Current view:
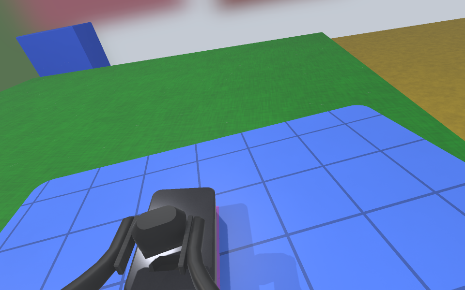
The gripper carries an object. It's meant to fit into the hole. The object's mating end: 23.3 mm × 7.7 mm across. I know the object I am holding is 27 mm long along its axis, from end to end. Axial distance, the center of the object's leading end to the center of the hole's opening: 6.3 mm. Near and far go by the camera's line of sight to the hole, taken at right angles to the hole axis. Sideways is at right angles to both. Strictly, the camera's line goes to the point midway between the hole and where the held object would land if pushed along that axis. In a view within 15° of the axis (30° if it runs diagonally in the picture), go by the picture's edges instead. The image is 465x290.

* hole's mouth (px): (173, 262)
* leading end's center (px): (167, 244)
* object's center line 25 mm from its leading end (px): (157, 219)
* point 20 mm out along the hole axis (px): (168, 238)
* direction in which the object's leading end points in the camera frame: [-0.01, 0.75, 0.66]
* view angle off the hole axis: 33°
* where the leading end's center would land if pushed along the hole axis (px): (169, 251)

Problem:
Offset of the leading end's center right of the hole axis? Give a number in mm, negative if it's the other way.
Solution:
-1

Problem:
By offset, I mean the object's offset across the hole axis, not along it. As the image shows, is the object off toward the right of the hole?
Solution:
No

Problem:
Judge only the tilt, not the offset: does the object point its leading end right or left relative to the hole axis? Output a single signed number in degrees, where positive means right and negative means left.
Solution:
3

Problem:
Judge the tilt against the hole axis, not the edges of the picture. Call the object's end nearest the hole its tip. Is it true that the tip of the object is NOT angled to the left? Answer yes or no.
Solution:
yes

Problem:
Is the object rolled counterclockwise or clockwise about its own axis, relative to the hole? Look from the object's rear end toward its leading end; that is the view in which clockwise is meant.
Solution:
counterclockwise

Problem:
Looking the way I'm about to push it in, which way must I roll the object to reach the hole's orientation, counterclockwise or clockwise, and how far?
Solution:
Clockwise, 18°.

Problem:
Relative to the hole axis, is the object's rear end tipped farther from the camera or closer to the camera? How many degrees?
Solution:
closer, 8°

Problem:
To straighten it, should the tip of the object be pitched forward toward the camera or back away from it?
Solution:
The tip should be pitched forward toward the camera.

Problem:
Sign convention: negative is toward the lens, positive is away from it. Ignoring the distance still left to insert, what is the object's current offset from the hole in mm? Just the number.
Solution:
8

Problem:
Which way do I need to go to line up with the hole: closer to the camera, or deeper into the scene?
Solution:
Closer to the camera.
